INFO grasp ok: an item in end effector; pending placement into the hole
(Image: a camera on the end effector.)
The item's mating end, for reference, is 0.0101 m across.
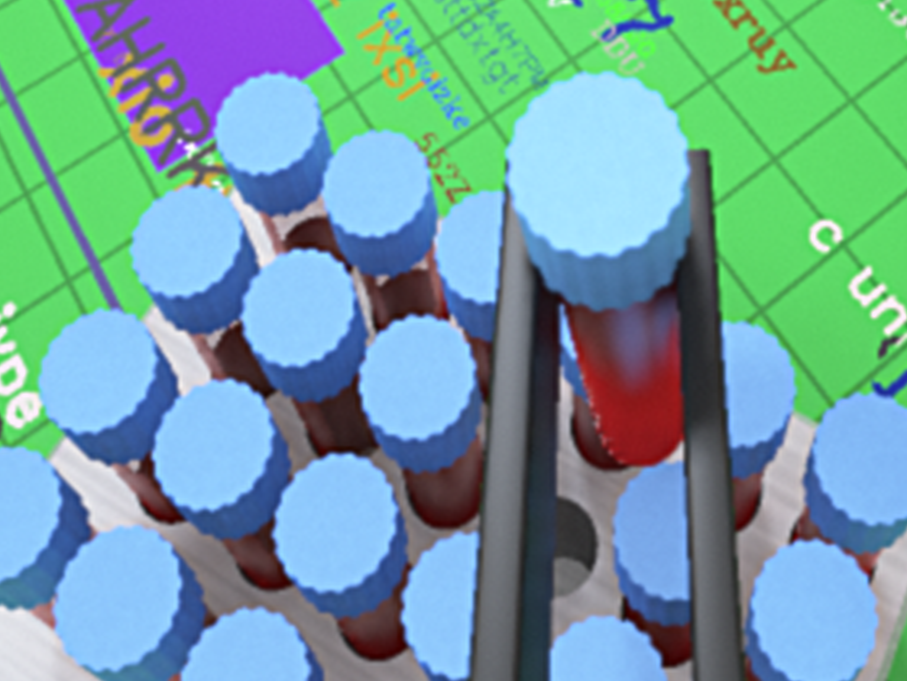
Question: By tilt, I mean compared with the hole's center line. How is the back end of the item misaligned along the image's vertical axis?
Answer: Tilted down

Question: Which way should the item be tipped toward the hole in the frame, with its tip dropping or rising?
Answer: dropping

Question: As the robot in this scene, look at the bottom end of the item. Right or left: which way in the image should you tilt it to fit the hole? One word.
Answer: left

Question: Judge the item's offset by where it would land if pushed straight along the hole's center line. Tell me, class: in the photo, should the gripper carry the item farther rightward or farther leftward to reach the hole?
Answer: It should carry it farther leftward.

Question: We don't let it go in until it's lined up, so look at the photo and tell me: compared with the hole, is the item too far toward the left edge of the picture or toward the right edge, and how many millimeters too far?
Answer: Toward the right edge, 10.7 mm

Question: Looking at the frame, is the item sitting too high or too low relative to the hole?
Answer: Too high

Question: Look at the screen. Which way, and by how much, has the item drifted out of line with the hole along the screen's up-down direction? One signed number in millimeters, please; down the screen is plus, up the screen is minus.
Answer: -3.2 mm
